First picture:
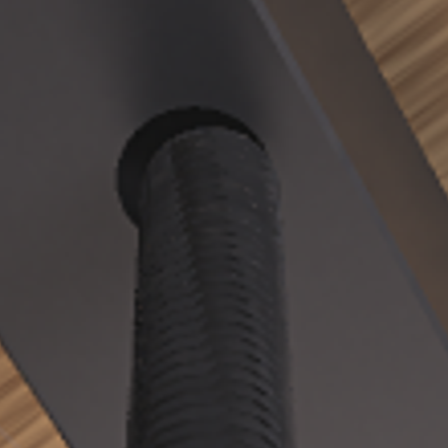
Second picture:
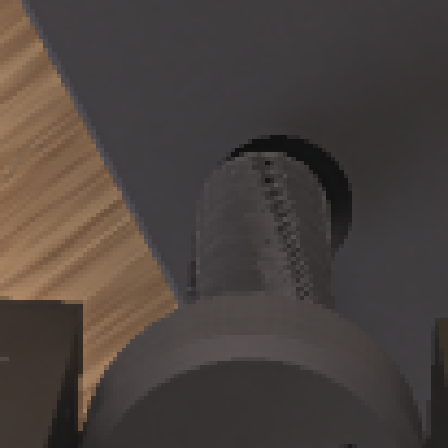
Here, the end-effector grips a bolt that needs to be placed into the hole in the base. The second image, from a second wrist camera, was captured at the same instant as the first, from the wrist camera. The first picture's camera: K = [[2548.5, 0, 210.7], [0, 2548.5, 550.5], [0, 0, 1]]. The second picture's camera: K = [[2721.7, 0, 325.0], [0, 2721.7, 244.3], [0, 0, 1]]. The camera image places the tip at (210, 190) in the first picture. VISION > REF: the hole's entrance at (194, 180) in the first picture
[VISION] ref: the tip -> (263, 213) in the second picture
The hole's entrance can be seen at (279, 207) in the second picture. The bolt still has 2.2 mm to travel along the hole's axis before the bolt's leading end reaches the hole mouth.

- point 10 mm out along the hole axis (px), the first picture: (193, 230)
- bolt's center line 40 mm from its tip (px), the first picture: (210, 424)
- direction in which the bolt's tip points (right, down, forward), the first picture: [0.00, -0.53, 0.85]
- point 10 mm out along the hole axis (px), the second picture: (278, 236)
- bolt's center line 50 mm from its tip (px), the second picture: (255, 392)
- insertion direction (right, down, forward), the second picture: [-0.01, -0.26, 0.96]
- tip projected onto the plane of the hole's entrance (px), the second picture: (263, 207)
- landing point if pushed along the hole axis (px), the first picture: (210, 179)

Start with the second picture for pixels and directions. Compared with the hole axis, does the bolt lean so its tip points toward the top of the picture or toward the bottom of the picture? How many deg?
0°
